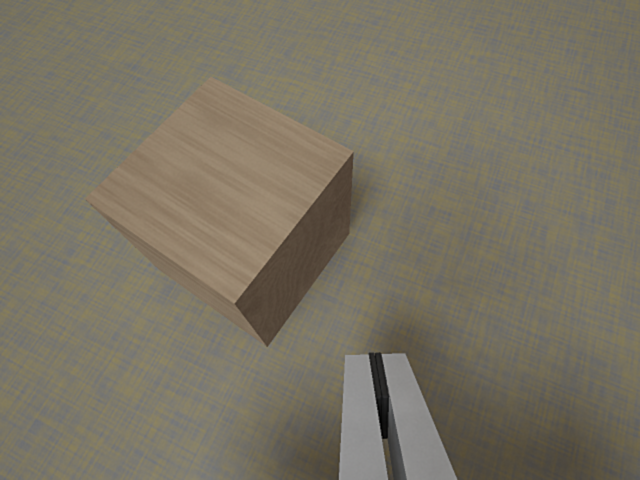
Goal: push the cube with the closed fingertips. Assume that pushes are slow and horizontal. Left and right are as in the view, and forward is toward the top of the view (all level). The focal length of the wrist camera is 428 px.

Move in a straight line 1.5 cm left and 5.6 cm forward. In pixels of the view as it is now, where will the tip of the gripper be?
(316, 187)

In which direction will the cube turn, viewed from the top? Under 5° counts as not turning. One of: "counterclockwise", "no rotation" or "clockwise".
counterclockwise
